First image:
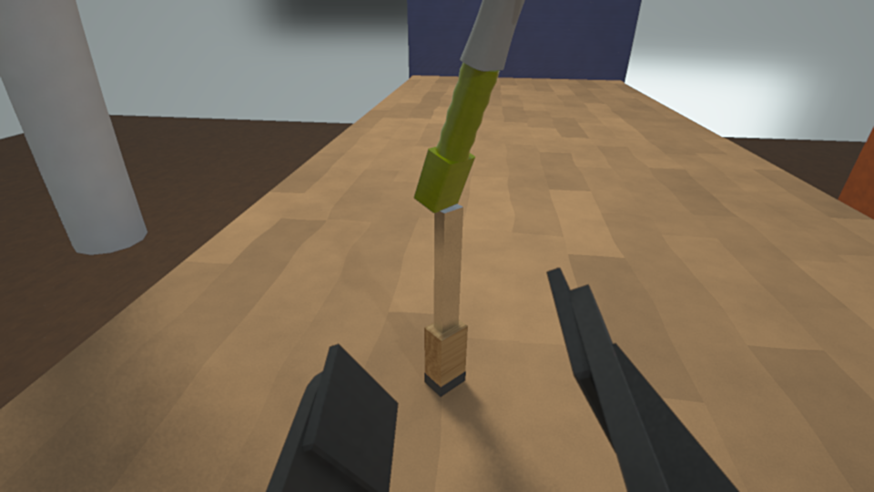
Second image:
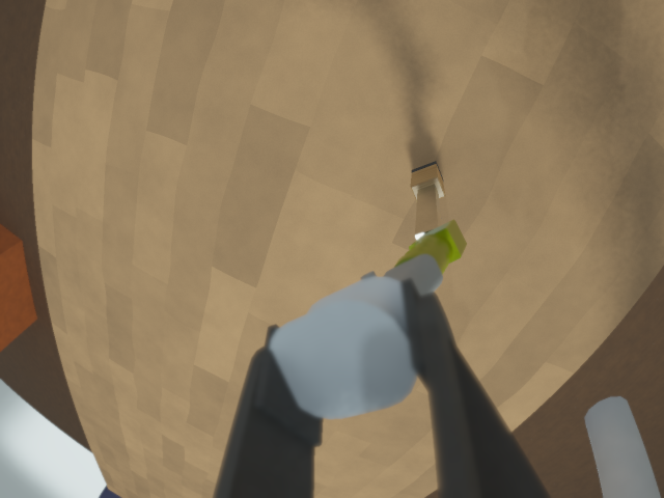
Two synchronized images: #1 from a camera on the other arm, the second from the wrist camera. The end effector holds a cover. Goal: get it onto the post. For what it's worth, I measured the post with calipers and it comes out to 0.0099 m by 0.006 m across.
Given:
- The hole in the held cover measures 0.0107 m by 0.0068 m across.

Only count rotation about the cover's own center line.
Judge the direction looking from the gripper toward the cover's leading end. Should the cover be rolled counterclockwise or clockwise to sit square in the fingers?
clockwise
